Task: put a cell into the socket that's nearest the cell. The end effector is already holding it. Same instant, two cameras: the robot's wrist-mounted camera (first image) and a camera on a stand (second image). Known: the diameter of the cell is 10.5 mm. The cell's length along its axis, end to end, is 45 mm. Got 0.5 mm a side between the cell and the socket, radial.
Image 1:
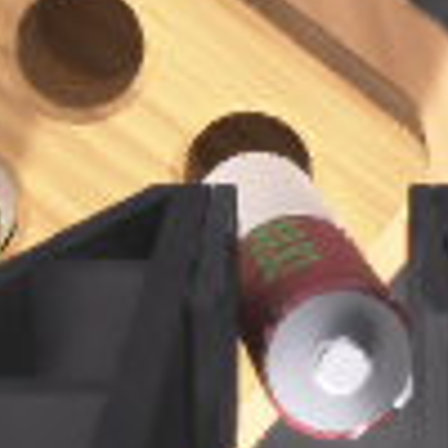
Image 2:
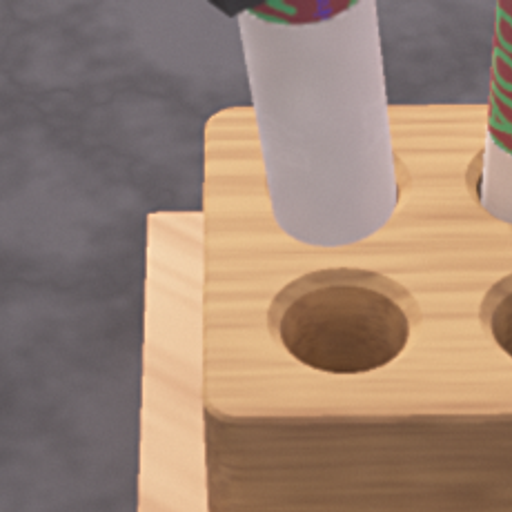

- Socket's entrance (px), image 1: [247, 177]
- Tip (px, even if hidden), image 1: [255, 213]
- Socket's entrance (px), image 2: [344, 319]
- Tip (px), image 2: [334, 203]
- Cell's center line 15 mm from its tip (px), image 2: [314, 66]
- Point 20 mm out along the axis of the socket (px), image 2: [348, 136]
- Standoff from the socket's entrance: 13.4 mm
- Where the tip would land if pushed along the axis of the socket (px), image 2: [333, 323]
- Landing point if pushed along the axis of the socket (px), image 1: [260, 179]

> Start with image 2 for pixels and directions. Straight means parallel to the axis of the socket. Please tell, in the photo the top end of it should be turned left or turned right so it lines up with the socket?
right

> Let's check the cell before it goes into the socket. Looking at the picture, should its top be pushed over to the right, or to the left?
Right

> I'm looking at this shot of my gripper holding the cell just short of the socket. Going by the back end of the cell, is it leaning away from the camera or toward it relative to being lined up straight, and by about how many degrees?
Toward the camera, 6°

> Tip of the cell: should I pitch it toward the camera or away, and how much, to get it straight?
Toward, 6°

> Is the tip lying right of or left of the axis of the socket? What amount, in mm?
Left, 1.0 mm

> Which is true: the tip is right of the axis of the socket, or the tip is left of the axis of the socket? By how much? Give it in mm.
Left, 1.0 mm

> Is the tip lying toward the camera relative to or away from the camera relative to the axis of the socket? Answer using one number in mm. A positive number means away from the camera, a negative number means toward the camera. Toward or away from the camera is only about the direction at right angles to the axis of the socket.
-0.5

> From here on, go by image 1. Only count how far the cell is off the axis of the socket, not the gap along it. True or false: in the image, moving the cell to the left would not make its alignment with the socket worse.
True

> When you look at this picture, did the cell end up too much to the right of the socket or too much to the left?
right
